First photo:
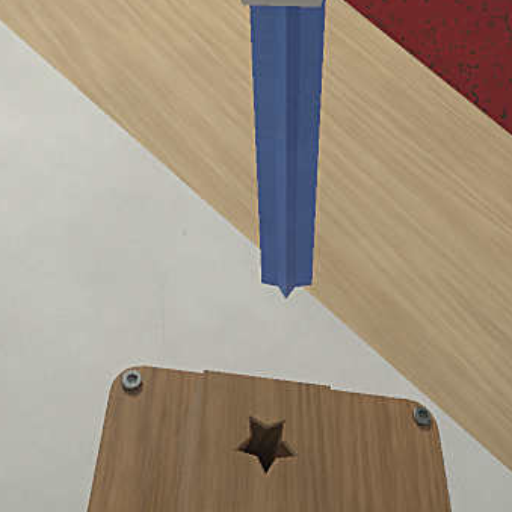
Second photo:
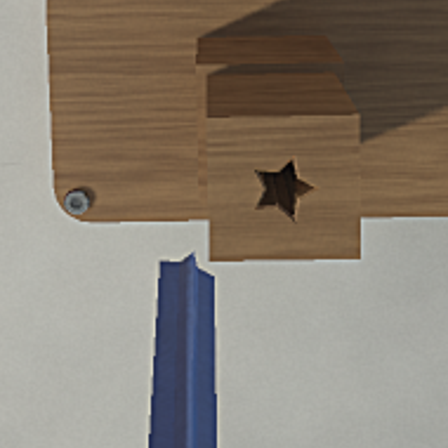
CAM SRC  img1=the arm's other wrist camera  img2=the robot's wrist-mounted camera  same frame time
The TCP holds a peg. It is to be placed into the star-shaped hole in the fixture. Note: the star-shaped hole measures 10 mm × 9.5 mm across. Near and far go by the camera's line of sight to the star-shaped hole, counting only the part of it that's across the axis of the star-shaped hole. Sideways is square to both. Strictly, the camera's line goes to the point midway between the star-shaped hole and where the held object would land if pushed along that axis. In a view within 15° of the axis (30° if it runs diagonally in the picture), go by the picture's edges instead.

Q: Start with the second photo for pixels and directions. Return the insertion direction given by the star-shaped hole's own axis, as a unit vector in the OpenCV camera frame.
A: [0.02, -0.13, 0.99]

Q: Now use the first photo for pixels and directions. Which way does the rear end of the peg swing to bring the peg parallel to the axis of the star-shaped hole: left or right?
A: Right

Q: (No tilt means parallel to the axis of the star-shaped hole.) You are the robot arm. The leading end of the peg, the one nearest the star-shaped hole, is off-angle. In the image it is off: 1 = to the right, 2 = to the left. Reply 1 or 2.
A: 1

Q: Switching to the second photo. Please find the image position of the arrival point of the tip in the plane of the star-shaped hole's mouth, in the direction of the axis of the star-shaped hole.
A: (187, 212)

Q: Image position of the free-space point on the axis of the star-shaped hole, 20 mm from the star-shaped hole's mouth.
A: (293, 230)

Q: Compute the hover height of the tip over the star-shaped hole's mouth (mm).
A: 27.3 mm

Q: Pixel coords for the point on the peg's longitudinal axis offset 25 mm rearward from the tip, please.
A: (180, 405)

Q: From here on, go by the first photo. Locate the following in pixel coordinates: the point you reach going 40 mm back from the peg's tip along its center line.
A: (287, 78)

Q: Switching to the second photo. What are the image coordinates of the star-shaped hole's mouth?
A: (283, 189)

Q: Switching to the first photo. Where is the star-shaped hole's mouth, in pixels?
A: (267, 443)

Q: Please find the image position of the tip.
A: (287, 277)

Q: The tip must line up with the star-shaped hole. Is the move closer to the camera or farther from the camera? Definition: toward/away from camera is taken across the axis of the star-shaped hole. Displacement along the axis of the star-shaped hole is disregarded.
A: Closer

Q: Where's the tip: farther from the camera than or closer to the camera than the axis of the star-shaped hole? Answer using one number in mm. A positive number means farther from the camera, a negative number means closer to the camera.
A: 13.2

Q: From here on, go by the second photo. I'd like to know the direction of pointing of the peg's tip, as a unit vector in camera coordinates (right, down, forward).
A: [0.01, -0.38, 0.92]

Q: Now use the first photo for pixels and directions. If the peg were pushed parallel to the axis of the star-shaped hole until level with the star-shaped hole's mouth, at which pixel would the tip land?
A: (249, 359)

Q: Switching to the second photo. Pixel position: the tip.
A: (183, 275)

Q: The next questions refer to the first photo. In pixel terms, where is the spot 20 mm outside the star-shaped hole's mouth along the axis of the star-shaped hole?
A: (298, 392)

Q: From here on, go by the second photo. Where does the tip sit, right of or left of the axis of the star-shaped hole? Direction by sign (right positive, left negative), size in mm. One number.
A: -16.3

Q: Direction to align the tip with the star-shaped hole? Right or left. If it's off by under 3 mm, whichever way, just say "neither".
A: Right
